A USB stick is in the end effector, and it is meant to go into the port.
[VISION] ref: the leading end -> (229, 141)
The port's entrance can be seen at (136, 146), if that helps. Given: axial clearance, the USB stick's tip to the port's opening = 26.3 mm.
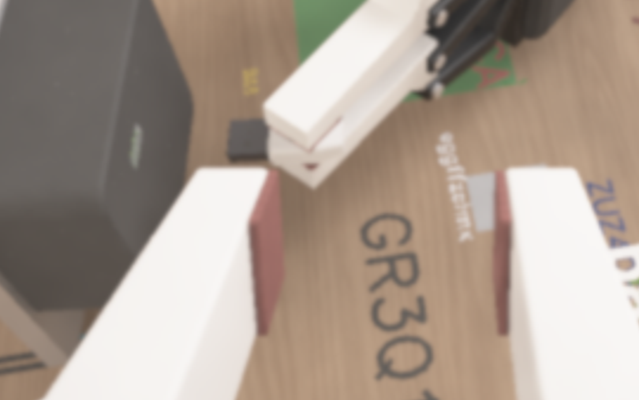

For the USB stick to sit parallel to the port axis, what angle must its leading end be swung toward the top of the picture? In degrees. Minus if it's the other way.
0
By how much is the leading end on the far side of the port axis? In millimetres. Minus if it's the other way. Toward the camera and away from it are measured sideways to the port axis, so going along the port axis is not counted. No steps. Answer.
0.1
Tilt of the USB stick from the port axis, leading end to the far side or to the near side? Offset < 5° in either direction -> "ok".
ok
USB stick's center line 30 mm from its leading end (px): (335, 135)
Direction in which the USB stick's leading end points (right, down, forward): [-1.00, 0.06, 0.01]
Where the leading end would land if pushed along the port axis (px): (136, 146)
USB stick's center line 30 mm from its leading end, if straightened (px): (335, 135)
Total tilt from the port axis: 0°
